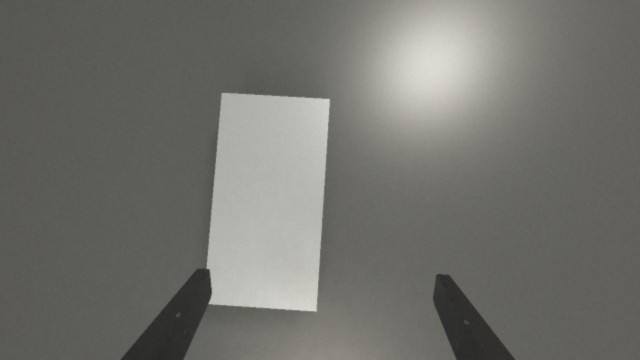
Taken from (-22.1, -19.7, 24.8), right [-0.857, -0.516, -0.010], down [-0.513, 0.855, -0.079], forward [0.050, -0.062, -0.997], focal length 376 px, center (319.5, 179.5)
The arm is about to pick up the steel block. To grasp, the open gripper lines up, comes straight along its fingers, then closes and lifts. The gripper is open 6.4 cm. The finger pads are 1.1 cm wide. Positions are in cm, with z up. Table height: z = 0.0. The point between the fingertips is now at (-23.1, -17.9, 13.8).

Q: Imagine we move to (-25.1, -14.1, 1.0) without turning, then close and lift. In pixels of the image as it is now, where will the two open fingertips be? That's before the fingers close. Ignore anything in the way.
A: (267, 312) and (371, 315)

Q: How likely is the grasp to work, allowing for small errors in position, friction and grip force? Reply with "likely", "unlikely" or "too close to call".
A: unlikely
